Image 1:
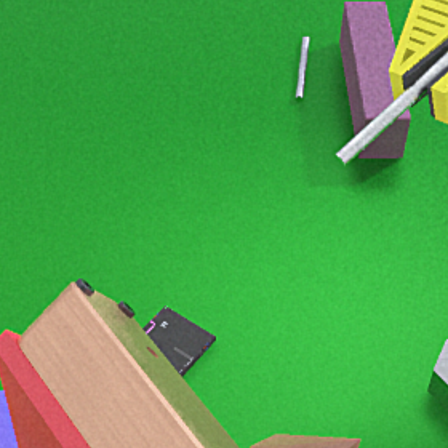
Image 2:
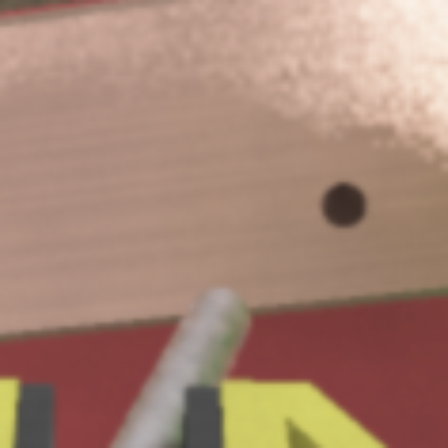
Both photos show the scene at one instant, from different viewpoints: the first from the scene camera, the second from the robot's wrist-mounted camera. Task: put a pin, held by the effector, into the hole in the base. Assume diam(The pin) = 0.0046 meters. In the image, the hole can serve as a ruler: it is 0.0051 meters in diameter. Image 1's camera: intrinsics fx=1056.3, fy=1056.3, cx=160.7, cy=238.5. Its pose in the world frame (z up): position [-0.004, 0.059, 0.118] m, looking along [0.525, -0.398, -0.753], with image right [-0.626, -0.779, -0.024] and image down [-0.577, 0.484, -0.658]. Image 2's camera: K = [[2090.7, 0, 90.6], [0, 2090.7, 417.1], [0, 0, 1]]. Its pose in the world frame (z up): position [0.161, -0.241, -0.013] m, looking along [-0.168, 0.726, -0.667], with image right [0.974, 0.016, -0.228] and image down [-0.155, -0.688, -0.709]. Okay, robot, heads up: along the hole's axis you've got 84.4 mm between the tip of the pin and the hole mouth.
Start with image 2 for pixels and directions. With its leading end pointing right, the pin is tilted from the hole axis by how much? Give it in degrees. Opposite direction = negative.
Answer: -1.0

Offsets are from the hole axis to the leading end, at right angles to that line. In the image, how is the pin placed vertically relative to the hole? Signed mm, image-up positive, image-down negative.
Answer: +0.8 mm

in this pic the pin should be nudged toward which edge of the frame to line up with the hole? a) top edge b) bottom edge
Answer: b

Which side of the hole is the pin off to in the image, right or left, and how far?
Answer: Left, 1.1 mm

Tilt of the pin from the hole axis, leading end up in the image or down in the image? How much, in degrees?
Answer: Up, 6.6°

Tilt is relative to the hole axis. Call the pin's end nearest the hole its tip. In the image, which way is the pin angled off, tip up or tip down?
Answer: Tip up
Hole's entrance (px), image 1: [152, 351]
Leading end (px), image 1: [340, 159]
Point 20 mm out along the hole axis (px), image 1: [195, 307]
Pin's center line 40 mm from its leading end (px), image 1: [437, 71]
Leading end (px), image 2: [219, 318]
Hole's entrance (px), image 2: [344, 205]
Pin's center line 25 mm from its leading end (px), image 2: [163, 429]
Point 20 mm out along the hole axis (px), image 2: [325, 226]
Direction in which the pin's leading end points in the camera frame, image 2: [0.19, -0.32, 0.93]
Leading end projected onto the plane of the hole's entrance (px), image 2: [334, 197]
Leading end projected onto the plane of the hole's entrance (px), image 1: [152, 353]
